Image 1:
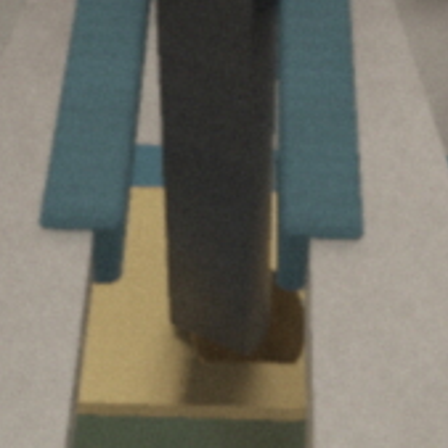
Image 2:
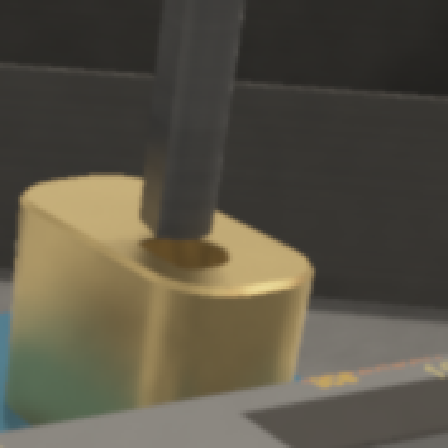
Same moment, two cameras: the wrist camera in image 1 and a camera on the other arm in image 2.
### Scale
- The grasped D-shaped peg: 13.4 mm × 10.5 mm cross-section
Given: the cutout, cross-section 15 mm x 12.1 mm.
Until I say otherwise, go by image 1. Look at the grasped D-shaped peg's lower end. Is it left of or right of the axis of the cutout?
left
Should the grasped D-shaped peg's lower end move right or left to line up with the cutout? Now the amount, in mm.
right, 4.1 mm
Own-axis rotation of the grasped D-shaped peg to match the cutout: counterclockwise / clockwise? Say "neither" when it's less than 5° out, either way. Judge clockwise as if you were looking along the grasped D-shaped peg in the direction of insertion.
counterclockwise
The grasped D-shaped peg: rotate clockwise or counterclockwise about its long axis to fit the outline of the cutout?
counterclockwise
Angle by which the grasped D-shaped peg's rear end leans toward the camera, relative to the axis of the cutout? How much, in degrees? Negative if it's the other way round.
-1
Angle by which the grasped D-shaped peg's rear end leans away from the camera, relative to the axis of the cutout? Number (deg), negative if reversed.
1
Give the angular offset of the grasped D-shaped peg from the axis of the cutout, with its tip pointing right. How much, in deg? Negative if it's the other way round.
3
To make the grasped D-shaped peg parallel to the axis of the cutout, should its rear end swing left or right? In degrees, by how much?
right, 3°
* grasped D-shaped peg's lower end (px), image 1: (219, 310)
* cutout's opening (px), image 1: (249, 323)
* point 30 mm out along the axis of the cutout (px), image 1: (262, 189)
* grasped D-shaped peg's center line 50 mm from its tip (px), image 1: (217, 57)
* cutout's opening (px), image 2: (182, 252)
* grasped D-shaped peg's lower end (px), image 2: (170, 228)
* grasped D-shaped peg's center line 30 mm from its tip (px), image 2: (195, 32)
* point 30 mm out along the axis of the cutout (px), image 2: (210, 58)
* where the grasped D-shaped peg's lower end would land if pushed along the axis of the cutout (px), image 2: (168, 243)
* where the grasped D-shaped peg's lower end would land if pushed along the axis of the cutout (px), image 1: (218, 321)
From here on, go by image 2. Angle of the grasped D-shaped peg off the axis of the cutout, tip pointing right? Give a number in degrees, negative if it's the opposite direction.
1
